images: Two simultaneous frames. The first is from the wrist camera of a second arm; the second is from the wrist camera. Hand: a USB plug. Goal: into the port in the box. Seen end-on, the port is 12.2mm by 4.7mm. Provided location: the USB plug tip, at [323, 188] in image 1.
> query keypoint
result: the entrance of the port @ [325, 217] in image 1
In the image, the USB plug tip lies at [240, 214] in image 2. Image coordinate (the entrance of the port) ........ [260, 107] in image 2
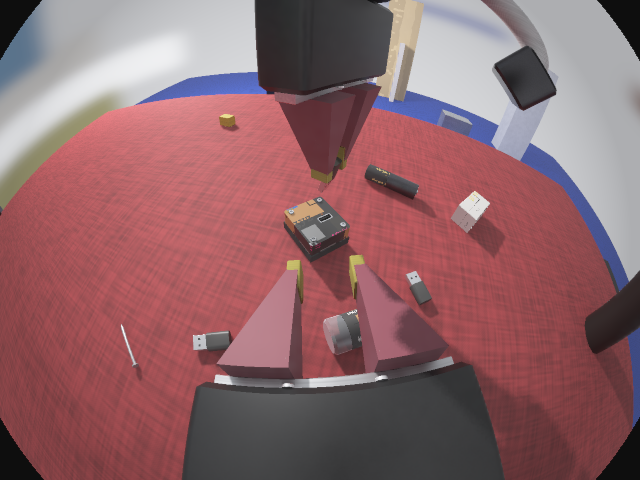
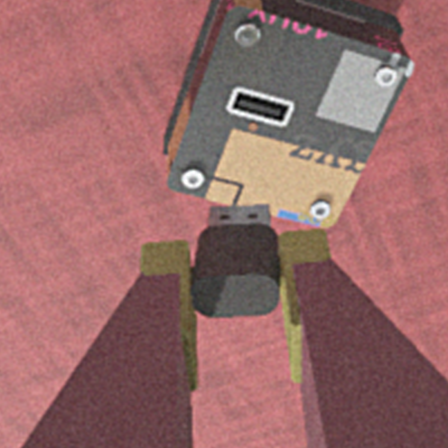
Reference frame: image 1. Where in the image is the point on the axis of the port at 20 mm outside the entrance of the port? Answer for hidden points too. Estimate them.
[326, 201]

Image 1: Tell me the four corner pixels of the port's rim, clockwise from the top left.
[318, 218], [328, 213], [331, 217], [321, 221]

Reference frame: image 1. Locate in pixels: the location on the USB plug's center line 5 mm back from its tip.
[324, 184]

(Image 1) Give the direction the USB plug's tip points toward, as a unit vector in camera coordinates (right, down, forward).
[-0.29, 0.54, 0.79]

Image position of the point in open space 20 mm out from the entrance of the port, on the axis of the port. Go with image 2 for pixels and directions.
[268, 158]

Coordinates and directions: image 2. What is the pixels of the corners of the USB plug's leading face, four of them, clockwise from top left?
[209, 205], [270, 203], [271, 223], [210, 226]

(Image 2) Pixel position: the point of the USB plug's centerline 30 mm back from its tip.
[235, 293]

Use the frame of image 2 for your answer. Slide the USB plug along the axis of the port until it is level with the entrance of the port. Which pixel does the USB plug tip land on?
[233, 142]

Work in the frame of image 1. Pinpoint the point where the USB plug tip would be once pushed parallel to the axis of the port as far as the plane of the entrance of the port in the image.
[321, 210]

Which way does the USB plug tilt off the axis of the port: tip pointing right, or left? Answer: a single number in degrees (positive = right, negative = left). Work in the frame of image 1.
-14

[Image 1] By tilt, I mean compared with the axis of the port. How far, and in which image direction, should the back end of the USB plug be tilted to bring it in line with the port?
14° to the left

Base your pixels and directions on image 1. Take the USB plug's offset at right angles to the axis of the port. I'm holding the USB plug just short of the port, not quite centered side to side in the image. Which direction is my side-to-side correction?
Rightward.

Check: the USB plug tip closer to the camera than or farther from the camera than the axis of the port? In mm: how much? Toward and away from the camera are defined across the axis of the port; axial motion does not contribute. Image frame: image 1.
Farther, 10 mm

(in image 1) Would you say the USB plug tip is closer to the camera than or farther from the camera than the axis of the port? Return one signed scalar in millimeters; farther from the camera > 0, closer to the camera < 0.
10

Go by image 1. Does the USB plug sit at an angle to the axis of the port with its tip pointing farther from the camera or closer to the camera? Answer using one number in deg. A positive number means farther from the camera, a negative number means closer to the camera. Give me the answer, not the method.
3

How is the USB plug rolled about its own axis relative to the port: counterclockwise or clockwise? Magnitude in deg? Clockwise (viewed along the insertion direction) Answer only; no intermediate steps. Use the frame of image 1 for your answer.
Counterclockwise, 22°

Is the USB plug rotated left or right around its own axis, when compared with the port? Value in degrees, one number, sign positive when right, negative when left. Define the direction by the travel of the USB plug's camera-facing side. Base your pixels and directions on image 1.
22

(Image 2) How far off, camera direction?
8 mm too far from the camera.

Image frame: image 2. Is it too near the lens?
No
